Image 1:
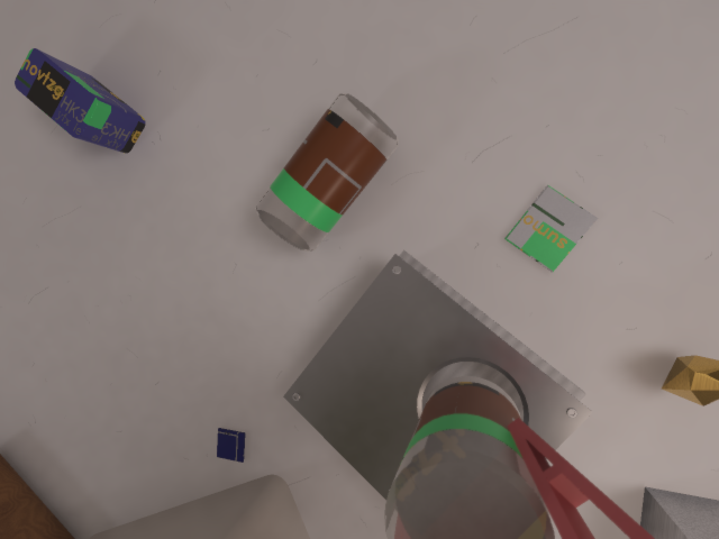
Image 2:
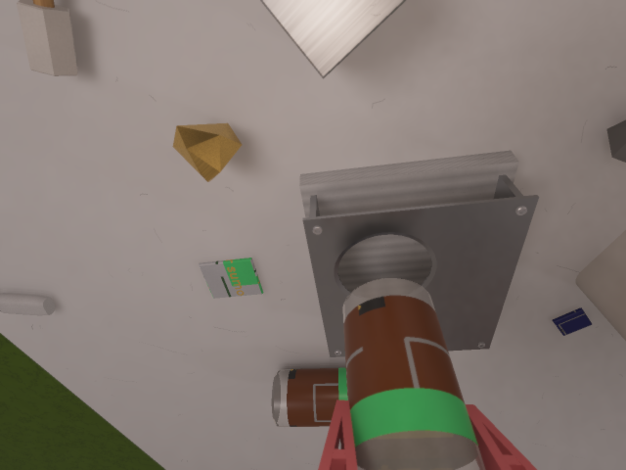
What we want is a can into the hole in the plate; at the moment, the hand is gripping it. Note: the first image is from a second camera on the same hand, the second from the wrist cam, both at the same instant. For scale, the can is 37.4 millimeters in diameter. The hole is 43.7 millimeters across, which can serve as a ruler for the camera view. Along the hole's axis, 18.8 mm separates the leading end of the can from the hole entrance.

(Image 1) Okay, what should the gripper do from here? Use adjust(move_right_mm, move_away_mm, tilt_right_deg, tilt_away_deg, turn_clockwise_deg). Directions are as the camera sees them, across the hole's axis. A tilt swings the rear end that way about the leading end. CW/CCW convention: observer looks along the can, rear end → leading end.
adjust(-0.4, 2.0, 0, 0, 0)
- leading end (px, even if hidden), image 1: (471,422)
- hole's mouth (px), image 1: (470,411)
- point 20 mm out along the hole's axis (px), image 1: (469,428)
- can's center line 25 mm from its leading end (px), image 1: (469,449)
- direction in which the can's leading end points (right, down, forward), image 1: [0.30, 0.01, 0.96]
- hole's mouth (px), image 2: (384,271)
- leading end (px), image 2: (386,304)
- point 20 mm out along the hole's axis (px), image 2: (391,305)
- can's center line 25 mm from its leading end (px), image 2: (395,358)
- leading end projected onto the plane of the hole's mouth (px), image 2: (380,273)
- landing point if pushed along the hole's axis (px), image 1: (472,406)
